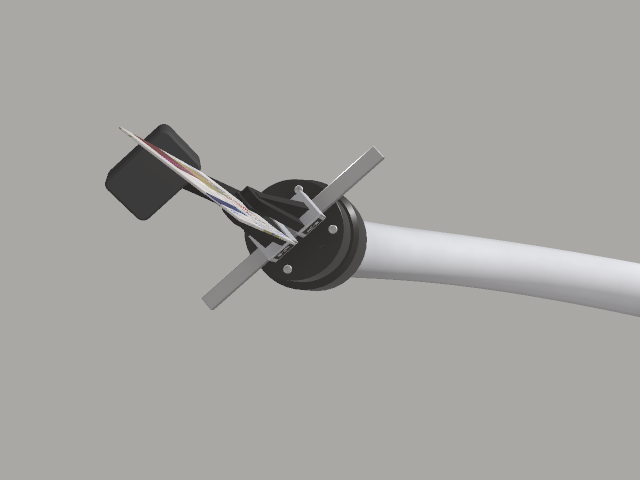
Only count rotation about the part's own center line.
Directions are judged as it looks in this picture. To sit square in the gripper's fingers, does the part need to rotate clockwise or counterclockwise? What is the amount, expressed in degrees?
12.3° clockwise

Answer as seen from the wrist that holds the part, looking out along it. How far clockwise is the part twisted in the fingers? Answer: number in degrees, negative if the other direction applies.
+12.3

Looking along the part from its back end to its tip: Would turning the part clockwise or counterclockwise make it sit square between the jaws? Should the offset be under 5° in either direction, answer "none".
counterclockwise
